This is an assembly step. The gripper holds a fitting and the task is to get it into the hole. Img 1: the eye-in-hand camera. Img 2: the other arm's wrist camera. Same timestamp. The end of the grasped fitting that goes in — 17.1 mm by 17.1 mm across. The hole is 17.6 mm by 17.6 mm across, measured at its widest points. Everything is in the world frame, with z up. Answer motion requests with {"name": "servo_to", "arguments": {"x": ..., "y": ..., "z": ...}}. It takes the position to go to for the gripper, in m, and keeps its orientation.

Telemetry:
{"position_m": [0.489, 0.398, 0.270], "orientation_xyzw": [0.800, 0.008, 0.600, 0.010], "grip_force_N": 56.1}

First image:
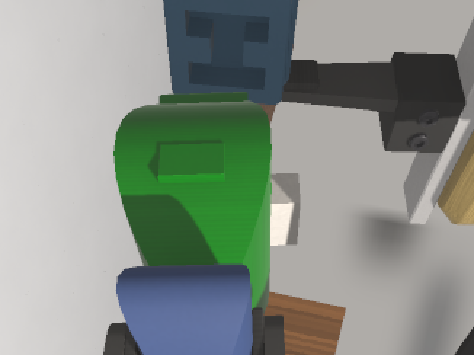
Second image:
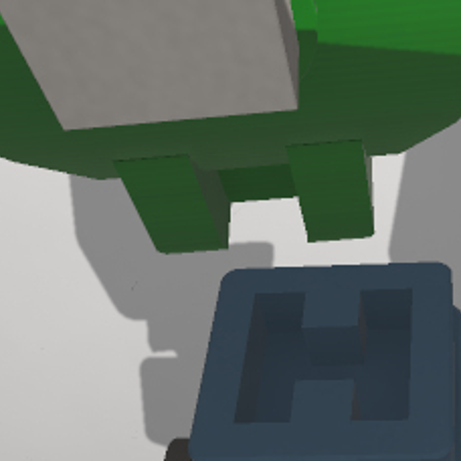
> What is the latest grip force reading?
56.1 N

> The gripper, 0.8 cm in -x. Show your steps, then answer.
Now at [0.489, 0.398, 0.270]
Move by [-0.008, 0.000, 0.000]
x: 0.489 - 0.008 = 0.481
y: 0.398 + 0.000 = 0.398
z: 0.270 + 0.000 = 0.270
Final answer: {"name": "servo_to", "arguments": {"x": 0.481, "y": 0.398, "z": 0.270}}
